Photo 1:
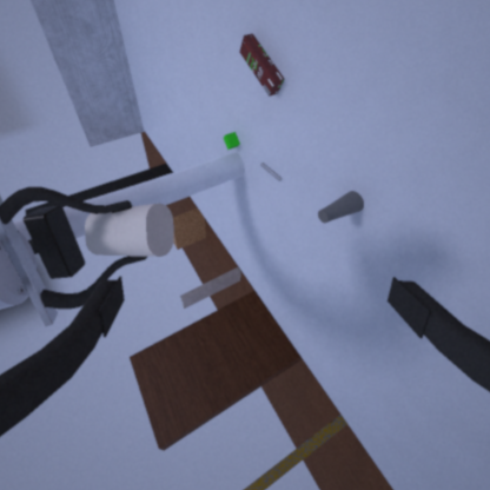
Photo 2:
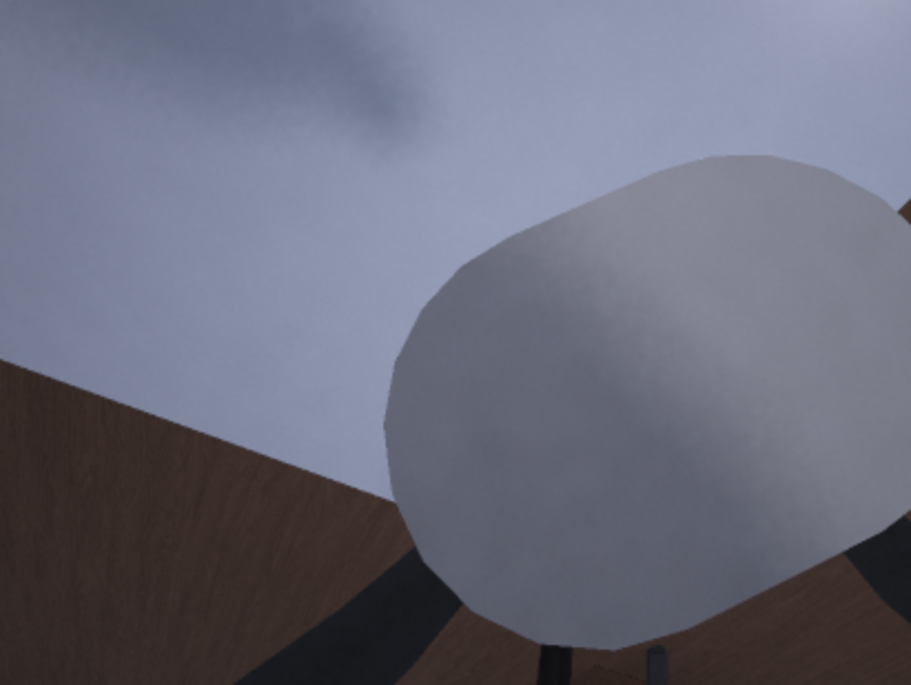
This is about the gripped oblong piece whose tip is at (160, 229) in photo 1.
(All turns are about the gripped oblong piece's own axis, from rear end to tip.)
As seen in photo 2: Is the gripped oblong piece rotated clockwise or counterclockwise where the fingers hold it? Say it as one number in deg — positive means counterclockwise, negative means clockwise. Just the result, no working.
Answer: 24

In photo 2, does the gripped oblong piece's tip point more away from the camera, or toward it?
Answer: away

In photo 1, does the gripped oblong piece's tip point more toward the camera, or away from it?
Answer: toward
